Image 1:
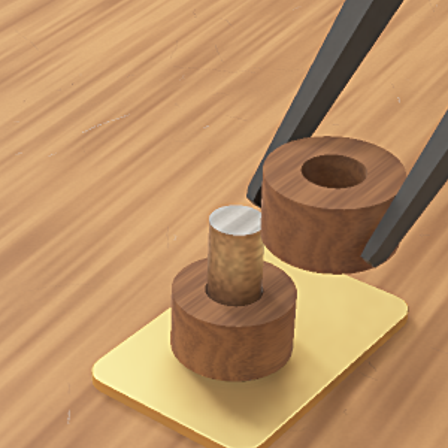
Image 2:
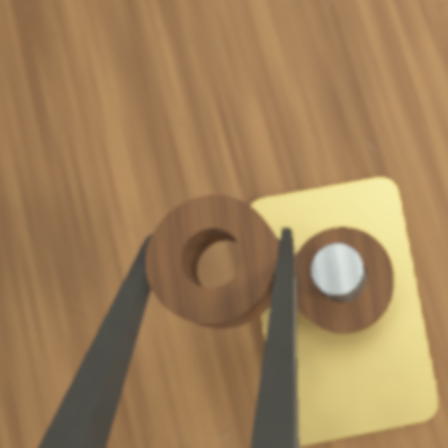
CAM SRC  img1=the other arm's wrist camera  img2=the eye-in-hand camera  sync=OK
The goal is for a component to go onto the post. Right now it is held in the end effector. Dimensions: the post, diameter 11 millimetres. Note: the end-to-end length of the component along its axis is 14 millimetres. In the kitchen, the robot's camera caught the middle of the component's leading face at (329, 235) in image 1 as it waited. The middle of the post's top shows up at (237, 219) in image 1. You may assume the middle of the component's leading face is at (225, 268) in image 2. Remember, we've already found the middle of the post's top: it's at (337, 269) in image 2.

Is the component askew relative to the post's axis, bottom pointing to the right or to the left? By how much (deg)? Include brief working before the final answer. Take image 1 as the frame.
Bottom at (329, 235)
10 mm back along its center line: (333, 188)
If it were straight, that would be at (333, 188)
The difference has a component of 0.8 px to the left
At about 5.71 px/mm, that's 0.8 / 5.71 = 0.1 mm
Its top leans asin(0.1 / 10) = 1° that way, so its bottom points to the right
Final answer: Right, 1°

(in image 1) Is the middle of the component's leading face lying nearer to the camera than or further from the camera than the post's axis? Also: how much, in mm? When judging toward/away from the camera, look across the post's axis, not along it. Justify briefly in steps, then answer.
Bottom at (329, 235), post at (237, 219)
Gap along the axis ≈ 7.2 mm
Pushed straight on, it lands at (326, 268)
Its miss has a component of 42.6 px nearer to the camera
Scale that way ≈ 2.87 px/mm
Offset = 42.6 / 2.87 = 14.8 mm
Final answer: Nearer, 14.8 mm

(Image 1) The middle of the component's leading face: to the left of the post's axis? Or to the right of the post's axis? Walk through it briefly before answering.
Bottom at (329, 235), post at (237, 219)
Gap along the axis ≈ 7.2 mm
Pushed straight on, it lands at (326, 268)
Its miss has a component of 92.3 px to the right
Scale that way ≈ 5.35 px/mm
Offset = 92.3 / 5.35 = 17.3 mm
Final answer: Right
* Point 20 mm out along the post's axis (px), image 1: (241, 128)
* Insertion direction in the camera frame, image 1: [0.00, 0.86, 0.52]
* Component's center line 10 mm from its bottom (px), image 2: (215, 260)
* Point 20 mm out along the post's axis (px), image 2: (330, 255)
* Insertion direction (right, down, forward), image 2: [-0.02, 0.24, 0.97]
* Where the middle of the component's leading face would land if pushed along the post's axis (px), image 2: (232, 272)

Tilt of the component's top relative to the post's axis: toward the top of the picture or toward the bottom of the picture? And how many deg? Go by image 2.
Up, 1°

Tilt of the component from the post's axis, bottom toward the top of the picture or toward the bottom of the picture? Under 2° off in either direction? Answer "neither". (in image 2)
neither
